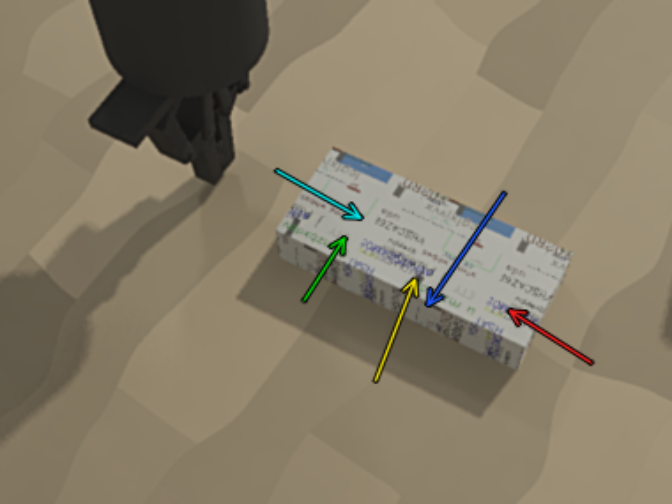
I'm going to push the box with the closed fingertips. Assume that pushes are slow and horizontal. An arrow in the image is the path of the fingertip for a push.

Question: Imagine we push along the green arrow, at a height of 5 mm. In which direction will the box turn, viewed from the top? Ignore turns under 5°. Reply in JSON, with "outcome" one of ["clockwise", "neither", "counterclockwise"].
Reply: {"outcome": "clockwise"}
